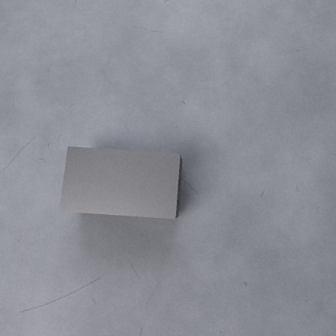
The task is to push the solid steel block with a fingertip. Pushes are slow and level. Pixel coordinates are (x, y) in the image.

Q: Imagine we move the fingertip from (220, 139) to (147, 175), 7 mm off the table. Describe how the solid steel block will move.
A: It slides along with almost no turn.
